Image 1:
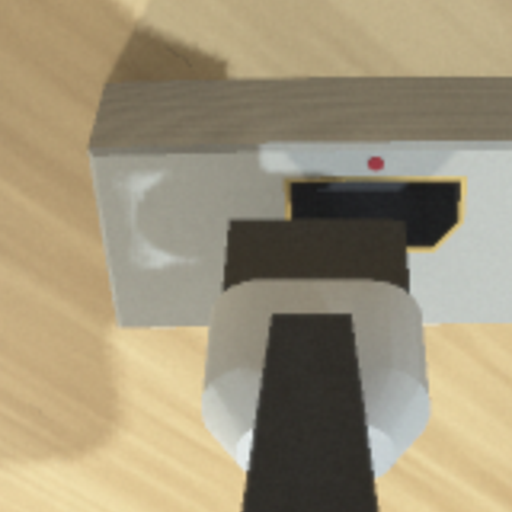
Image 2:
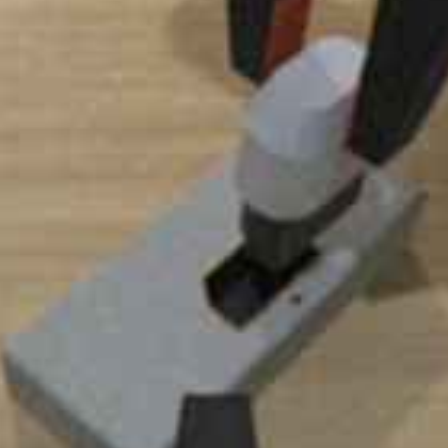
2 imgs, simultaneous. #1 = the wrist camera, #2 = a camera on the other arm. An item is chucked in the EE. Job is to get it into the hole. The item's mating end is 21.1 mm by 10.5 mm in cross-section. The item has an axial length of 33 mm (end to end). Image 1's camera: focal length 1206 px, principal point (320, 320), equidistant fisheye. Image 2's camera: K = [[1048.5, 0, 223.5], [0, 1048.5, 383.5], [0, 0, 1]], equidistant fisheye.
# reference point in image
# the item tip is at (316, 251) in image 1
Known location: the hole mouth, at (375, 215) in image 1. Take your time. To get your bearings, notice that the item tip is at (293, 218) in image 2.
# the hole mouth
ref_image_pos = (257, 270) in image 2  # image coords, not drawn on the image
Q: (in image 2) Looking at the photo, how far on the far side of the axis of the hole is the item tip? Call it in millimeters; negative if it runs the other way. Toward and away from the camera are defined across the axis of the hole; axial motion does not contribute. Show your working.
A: Image 2: tip at (293, 218), hole at (257, 270)
Image 1: tip at (316, 251), hole at (375, 215)
Let g be the gap along the axis, d the offset away from image 2's camera, and s the offset to the right in image 2
s ≈ 4.1 mm
In image 2 it looks 9.5 mm out along the axis: 0.59 g + 0.81 d - 0.02 s = 9.5
In image 1 it looks -7.4 mm across the axis (right is positive): -0.89 d - 0.45 s = -7.4
Solving: g = 7.7 mm, d = 6.2 mm
=> 6.2
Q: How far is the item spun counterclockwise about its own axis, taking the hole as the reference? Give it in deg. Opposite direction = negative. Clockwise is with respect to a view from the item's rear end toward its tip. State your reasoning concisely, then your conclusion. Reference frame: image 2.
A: Across its tip, its midline runs from (269, 199) to (318, 236)
Matched to the hole, that would run from (268, 200) to (318, 236)
So it's rolled about 2° clockwise
=> -2
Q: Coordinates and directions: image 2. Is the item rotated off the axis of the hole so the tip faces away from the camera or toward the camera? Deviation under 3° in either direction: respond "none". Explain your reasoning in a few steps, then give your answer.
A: If it were straight, the item would be seen about 39° from end-on
It's seen about 39° from end-on
Its rear end leans 39 - 39 = 0°
=> none
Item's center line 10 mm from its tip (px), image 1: (316, 306)
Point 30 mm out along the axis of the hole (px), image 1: (384, 383)
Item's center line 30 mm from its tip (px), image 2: (321, 86)
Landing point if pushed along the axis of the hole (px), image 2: (287, 246)
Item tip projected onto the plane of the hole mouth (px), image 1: (316, 213)
